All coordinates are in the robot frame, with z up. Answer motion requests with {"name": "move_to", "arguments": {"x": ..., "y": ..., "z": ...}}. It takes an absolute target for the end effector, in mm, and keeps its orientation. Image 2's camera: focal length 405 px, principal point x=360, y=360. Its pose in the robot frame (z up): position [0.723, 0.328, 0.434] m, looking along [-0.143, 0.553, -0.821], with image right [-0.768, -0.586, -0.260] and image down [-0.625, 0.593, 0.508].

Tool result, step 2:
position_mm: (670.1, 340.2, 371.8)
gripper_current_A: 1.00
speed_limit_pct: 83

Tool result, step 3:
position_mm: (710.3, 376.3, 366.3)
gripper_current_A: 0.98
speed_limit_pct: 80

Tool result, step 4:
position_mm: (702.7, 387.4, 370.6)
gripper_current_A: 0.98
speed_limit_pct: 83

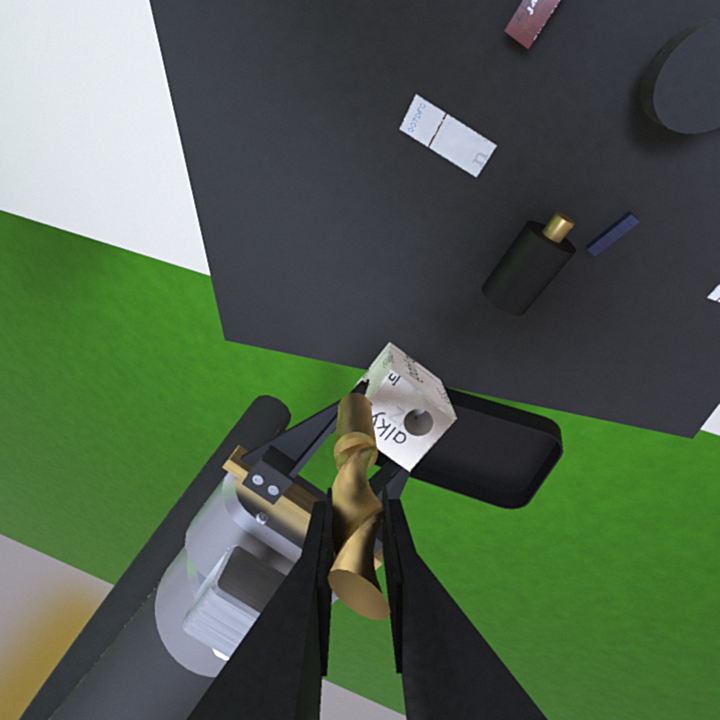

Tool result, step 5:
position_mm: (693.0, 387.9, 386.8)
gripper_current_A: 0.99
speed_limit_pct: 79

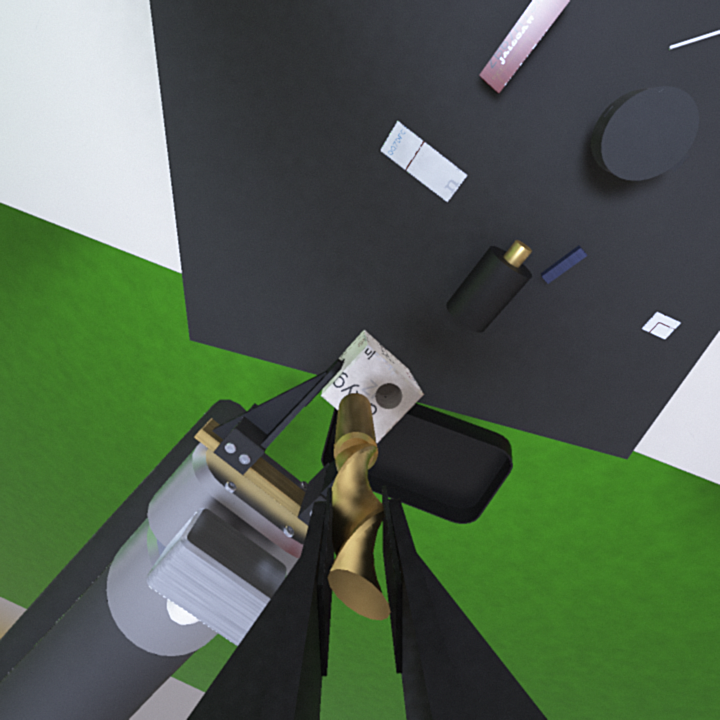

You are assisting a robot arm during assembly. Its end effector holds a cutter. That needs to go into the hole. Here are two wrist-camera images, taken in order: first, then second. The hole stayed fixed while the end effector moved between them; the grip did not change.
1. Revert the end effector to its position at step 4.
{"name": "move_to", "arguments": {"x": 702.7, "y": 387.4, "z": 370.6}}
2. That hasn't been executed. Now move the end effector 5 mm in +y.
{"name": "move_to", "arguments": {"x": 693.0, "y": 392.9, "z": 386.8}}
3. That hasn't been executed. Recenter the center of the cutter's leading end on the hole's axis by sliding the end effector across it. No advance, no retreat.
{"name": "move_to", "arguments": {"x": 678.8, "y": 383.3, "z": 384.6}}
